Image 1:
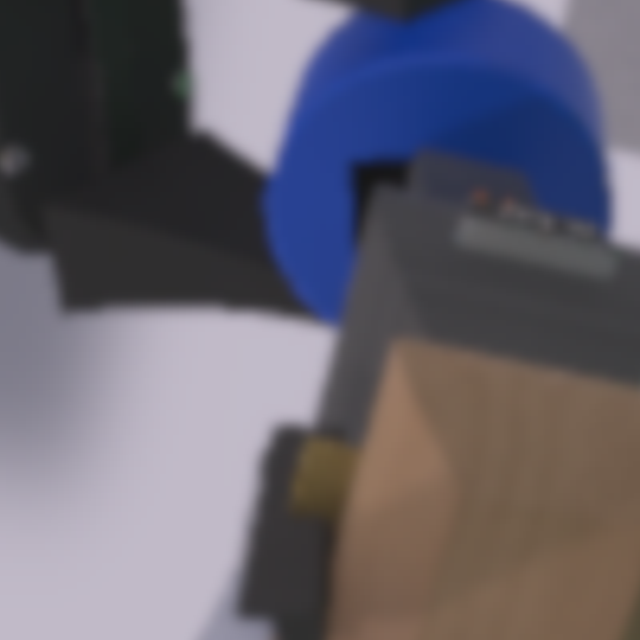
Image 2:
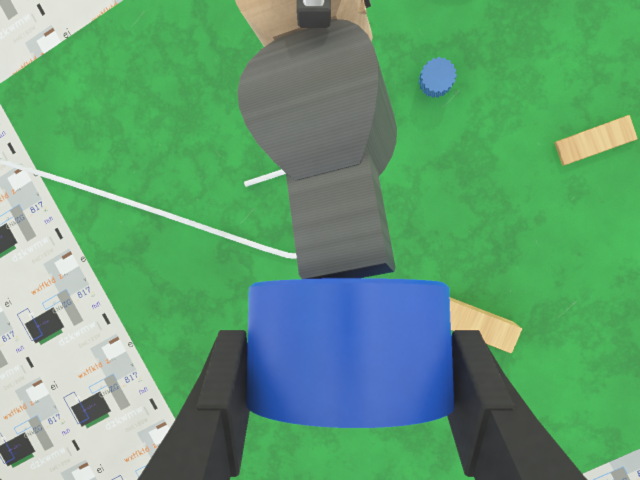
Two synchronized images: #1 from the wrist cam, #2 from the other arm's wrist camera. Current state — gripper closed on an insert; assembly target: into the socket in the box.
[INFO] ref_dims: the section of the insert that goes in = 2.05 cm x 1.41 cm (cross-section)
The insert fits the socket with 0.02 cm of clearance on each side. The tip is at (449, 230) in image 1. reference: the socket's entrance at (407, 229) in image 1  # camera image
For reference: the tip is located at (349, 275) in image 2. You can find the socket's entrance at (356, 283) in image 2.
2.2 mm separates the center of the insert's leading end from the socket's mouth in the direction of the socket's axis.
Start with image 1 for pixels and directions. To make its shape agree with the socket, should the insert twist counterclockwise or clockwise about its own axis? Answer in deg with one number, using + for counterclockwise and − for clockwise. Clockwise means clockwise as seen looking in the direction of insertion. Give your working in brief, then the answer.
Across its tip, its midline runs from (399, 218) to (499, 241)
Matched to the socket, that would run from (397, 233) to (501, 227)
So it's rolled about 17° clockwise
Answer: 17
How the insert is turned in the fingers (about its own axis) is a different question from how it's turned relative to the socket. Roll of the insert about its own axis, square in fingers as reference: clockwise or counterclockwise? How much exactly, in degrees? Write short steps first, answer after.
Across its tip, its midline runs from (399, 218) to (499, 241)
Square in the fingers, that would run from (397, 232) to (501, 228)
So it's rolled about 16° clockwise
Answer: Clockwise, 16 deg
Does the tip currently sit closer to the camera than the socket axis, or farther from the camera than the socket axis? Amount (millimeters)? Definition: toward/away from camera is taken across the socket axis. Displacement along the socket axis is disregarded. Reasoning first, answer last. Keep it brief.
Image 1: tip at (449, 230), socket at (407, 229)
Image 2: tip at (349, 275), socket at (356, 283)
Let g be the gap along the axis, d the offset away from image 1's camera, and s the offset to the right in image 1
s ≈ 5.4 mm
In image 1 it looks -0.6 mm out along the axis: 0.49 g + 0.87 d - 0.02 s = -0.6
In image 2 it looks 1.9 mm out along the axis: 1.0 g - 0.05 s = 1.9
Solving: g = 2.2 mm, d = -1.8 mm
Answer: Closer, 1.8 mm
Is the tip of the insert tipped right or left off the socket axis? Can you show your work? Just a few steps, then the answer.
Tip at (449, 230)
50 mm back along its center line: (489, 410)
If it were straight, that would be at (432, 469)
The difference has a component of 49.7 px right
At about 9.99 px/mm, that's 49.7 / 9.99 = 5.0 mm
Its back end leans asin(5.0 / 50) = 6° that way, so its tip points left
Answer: Left
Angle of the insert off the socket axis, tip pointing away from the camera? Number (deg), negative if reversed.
9
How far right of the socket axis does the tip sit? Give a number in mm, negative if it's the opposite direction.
5.4
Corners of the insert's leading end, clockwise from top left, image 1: (419, 148), (520, 172), (478, 308), (380, 286)
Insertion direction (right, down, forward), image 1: [0.00, -0.53, 0.85]
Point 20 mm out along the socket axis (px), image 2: (355, 196)
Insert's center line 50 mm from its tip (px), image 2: (320, 91)
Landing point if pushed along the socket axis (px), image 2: (349, 284)
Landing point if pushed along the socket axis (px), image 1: (450, 222)
